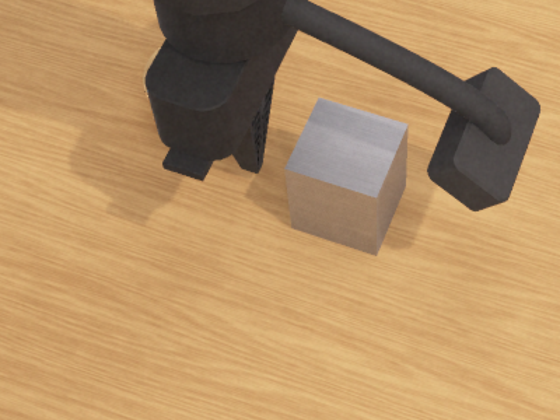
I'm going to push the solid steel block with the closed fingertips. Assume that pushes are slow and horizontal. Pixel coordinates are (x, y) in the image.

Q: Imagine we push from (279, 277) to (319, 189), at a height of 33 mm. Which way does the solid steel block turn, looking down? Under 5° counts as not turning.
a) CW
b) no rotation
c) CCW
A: a
